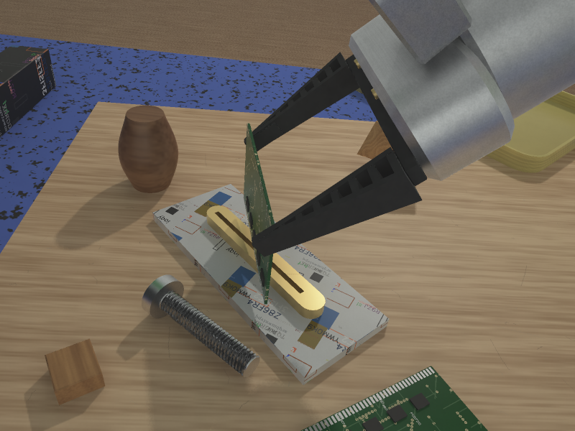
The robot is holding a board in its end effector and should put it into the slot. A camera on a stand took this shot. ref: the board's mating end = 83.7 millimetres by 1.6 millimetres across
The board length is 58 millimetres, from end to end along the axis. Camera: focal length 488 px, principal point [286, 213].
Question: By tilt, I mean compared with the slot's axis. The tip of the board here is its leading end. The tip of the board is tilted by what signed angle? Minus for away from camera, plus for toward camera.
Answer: -6°

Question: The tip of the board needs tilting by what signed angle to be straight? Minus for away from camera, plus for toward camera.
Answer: +6°

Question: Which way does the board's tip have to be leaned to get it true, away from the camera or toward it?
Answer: Toward

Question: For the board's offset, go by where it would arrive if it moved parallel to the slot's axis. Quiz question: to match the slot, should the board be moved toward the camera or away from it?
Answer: Away from it

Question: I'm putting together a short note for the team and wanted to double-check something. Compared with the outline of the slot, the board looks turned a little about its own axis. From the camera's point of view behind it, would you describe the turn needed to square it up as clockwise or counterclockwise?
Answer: Counterclockwise

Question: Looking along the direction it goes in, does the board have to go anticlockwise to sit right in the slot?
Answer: Yes

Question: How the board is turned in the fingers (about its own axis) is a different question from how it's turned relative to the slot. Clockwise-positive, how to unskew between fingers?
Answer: +6°

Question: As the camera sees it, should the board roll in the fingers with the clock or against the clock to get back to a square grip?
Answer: with the clock

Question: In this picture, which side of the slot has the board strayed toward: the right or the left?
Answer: It has strayed toward the left.

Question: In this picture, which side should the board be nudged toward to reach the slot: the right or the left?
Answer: It should be nudged toward the right.
